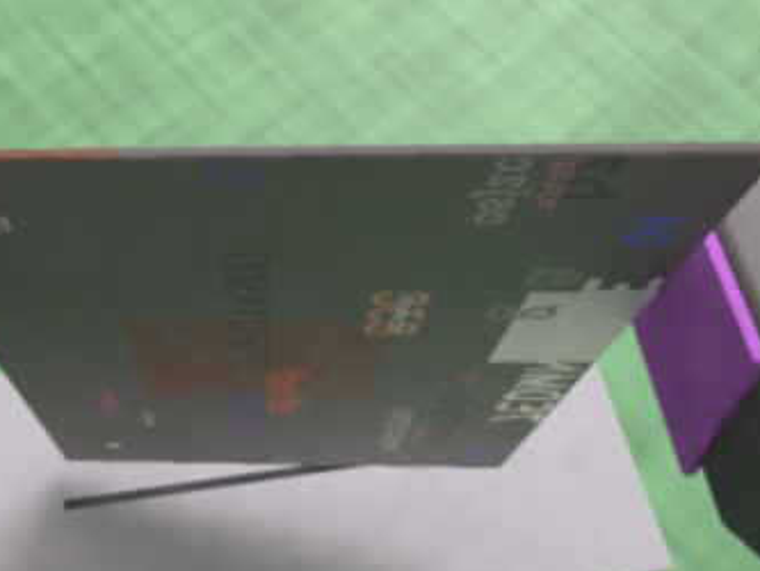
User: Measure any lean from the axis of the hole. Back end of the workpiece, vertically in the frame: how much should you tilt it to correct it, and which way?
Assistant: 4°, up

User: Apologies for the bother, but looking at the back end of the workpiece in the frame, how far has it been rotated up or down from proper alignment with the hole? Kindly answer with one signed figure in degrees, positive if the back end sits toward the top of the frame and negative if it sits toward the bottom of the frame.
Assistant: -4°

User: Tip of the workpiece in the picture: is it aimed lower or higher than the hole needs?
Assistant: higher

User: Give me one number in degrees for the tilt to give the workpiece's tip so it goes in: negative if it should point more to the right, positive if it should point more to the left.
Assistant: +10°

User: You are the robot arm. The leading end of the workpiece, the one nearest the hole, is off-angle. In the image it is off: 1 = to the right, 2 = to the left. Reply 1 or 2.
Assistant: 1

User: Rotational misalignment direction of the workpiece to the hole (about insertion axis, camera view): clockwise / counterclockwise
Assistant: clockwise
